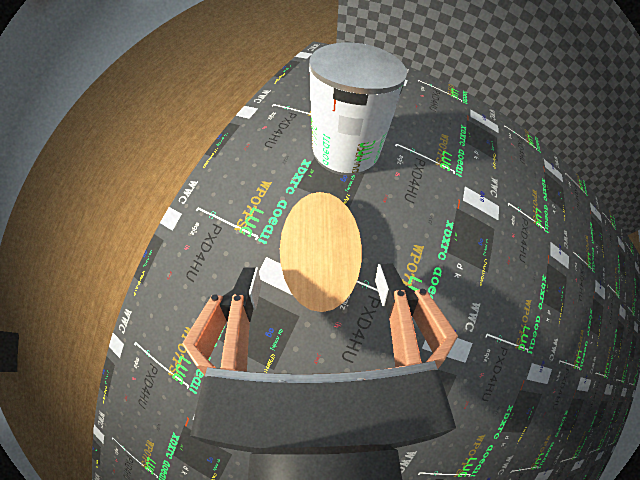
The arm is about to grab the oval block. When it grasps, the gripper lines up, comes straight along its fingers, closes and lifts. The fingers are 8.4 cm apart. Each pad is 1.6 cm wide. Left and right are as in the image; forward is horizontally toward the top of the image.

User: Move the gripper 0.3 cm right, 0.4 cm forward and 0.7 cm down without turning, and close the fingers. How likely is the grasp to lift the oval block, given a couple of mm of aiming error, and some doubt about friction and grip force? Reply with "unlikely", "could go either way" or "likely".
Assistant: could go either way

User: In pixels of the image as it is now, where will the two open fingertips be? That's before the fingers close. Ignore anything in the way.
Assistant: (266, 272) and (377, 268)
